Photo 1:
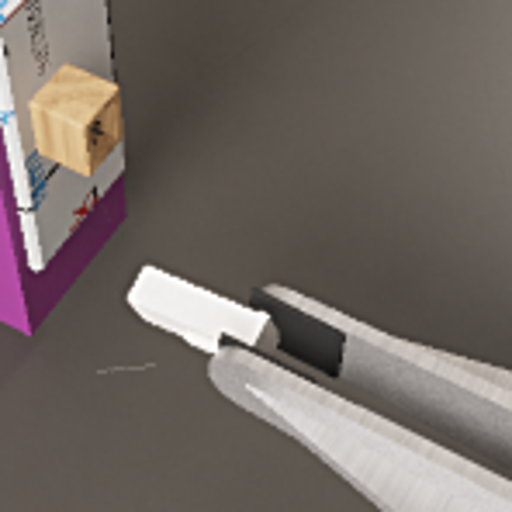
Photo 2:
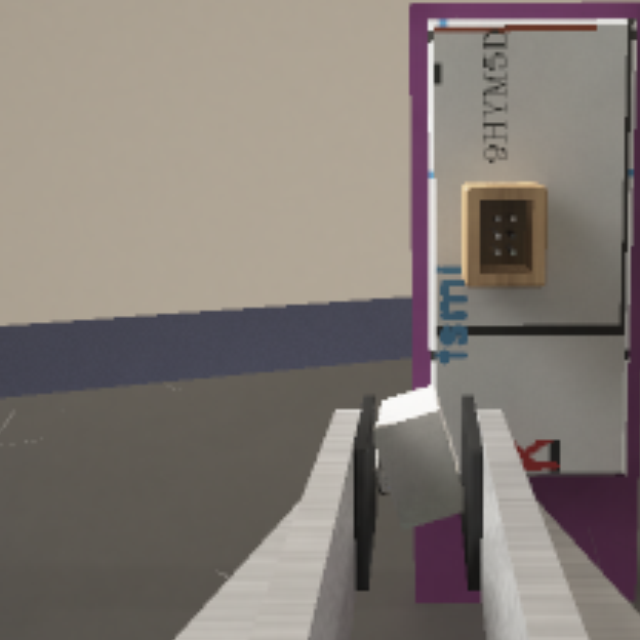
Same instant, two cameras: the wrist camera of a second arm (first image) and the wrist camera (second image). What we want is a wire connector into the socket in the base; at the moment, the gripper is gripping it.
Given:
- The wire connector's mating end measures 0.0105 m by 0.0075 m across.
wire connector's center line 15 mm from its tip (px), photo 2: (419, 449)
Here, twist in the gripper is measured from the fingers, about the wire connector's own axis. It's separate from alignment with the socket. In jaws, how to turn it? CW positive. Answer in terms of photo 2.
+17°
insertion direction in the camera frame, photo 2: [0.00, -0.17, 0.99]
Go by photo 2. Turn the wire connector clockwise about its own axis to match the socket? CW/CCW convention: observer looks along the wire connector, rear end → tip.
yes
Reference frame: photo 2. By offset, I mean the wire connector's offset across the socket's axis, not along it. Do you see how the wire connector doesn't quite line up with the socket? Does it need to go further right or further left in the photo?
It needs to go further right.
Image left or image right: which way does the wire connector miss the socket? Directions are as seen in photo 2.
Image left
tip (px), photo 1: (143, 291)
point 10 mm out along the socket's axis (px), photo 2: (512, 243)
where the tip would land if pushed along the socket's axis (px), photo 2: (419, 400)
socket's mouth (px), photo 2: (506, 236)
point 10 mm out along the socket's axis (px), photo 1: (148, 153)
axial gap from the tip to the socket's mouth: 15.8 mm
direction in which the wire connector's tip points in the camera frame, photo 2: [0.00, -0.08, 1.00]
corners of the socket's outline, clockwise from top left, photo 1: (114, 100), (118, 137), (95, 164), (90, 127)
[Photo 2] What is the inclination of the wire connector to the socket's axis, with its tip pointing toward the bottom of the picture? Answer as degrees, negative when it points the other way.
+6
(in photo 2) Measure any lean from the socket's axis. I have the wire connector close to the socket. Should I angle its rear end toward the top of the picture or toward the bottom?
Bottom
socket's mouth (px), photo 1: (104, 132)
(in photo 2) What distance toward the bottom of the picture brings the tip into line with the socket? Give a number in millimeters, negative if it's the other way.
-25.3
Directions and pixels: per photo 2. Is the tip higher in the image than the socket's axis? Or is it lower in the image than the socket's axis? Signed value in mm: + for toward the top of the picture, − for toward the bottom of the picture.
-25.3
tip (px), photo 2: (419, 428)
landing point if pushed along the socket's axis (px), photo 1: (76, 257)
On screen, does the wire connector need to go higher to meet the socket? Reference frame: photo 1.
Yes
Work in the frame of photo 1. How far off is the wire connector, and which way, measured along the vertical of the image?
24.2 mm toward the bottom
